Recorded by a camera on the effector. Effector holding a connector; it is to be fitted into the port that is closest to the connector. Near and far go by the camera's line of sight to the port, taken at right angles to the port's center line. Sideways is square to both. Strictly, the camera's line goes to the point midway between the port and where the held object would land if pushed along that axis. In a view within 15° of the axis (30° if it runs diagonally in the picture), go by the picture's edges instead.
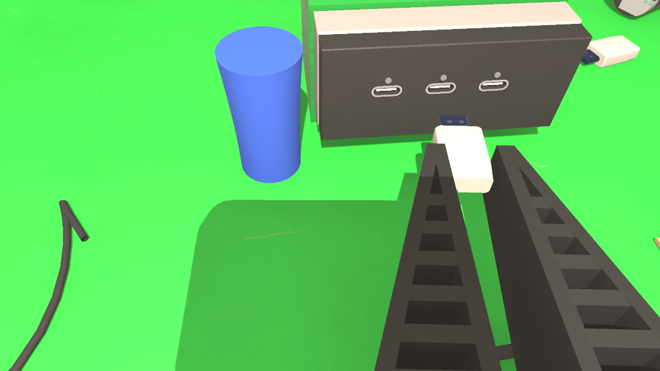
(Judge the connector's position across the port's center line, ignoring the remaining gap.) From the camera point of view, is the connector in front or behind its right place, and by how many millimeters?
In front, 1 mm
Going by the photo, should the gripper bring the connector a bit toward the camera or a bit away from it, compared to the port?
A bit away from the camera, 1 mm.
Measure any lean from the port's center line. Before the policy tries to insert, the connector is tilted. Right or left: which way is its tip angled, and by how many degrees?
Right, 7 degrees
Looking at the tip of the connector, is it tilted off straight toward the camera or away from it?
Away
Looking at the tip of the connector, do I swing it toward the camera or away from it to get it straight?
Toward
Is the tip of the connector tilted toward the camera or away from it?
away
